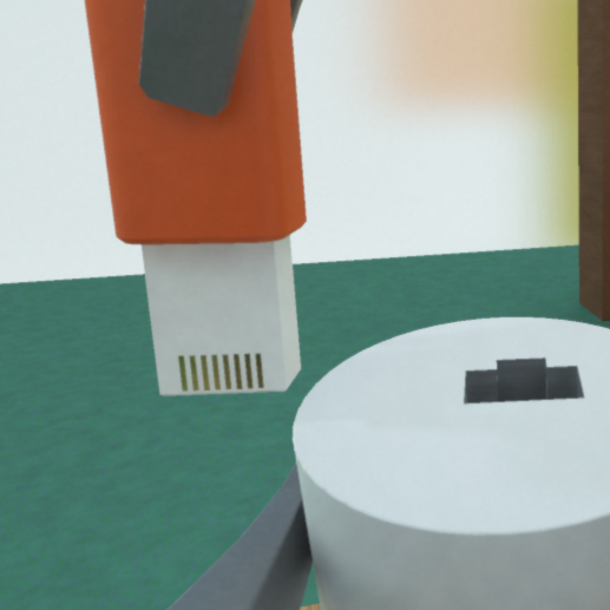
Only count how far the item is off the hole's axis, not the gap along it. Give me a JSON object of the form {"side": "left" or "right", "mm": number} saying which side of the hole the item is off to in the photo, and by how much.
{"side": "left", "mm": 28}

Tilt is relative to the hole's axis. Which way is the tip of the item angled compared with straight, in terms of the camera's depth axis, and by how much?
Toward the camera, 10°

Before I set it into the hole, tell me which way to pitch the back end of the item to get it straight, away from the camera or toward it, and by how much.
Toward the camera by 10°

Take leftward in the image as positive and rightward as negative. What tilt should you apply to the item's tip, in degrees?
-3°

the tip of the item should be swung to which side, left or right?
right
